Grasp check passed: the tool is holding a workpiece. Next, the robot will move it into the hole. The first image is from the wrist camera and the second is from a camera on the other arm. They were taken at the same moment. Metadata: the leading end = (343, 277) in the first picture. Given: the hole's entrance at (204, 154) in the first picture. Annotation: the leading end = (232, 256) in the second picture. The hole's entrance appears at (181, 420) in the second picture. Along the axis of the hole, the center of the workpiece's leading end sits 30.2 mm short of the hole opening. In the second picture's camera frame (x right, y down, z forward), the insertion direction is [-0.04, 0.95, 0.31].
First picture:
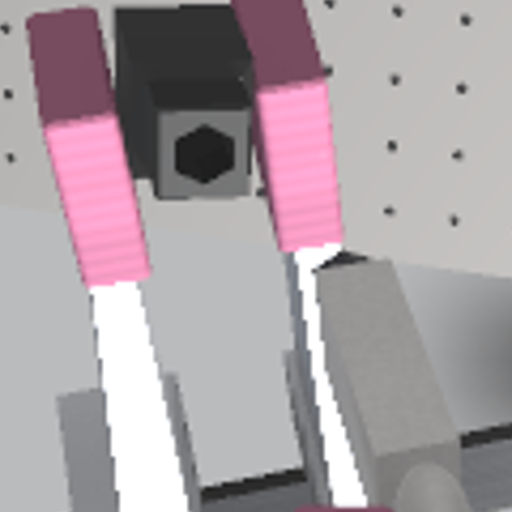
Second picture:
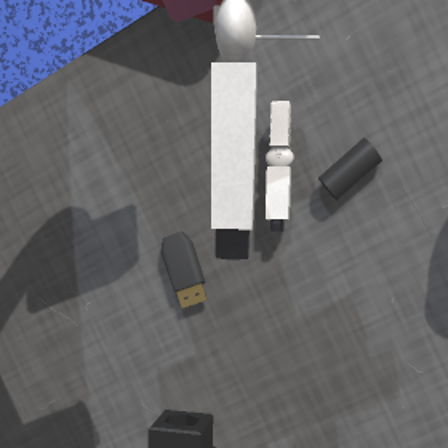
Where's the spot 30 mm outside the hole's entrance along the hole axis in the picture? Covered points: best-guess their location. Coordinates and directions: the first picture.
(255, 306)
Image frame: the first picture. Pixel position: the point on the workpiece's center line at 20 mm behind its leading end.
(392, 417)
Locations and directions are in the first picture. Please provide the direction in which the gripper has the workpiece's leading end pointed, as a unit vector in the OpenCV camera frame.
[-0.30, -0.62, 0.72]
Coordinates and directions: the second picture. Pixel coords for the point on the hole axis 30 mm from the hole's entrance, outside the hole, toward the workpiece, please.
(184, 256)
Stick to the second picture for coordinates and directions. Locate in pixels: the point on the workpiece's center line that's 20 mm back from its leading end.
(234, 133)
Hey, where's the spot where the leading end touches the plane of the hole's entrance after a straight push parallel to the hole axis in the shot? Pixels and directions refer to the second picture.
(226, 419)
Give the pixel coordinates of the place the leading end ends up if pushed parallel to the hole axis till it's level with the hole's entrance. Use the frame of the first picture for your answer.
(281, 128)
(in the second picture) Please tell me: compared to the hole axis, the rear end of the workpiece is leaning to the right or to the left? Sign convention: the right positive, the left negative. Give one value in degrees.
-1.4
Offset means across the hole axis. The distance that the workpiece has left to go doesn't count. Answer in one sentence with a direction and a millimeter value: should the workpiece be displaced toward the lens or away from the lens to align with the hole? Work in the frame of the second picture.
It should be displaced 1 mm toward the lens.
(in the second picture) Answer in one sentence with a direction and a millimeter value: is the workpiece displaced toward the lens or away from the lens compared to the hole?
It is displaced 1 mm away from the lens.
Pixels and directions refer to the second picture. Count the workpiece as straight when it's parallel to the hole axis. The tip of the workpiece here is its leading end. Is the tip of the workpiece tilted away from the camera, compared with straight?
Yes
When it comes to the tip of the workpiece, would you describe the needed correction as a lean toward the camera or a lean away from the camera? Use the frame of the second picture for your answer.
Toward
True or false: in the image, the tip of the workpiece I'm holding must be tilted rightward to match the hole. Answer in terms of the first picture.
False
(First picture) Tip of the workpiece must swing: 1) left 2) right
1
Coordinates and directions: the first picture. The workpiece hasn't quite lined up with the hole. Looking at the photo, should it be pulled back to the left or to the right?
It should be pulled back to the left.
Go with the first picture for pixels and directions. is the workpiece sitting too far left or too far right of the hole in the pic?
too far right
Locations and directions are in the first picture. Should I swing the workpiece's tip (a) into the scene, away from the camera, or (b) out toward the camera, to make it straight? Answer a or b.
a
